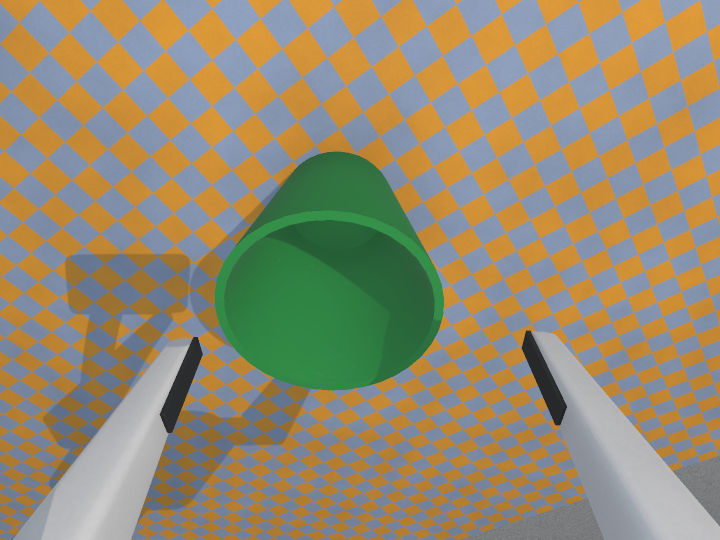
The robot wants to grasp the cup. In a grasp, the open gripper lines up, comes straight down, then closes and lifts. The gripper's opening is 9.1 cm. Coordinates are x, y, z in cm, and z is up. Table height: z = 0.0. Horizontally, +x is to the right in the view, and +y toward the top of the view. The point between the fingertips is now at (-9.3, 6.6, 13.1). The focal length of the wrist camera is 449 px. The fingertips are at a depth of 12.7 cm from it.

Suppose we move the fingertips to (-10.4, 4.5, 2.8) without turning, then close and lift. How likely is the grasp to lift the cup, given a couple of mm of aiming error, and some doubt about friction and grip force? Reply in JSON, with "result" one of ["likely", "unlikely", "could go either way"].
{"result": "likely"}

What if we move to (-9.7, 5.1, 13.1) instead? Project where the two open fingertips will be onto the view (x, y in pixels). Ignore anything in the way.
(199, 382) and (502, 376)

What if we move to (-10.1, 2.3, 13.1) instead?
(203, 440) and (474, 435)

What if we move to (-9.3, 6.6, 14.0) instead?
(191, 367) and (533, 360)

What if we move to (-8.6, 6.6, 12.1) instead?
(235, 321) and (537, 315)
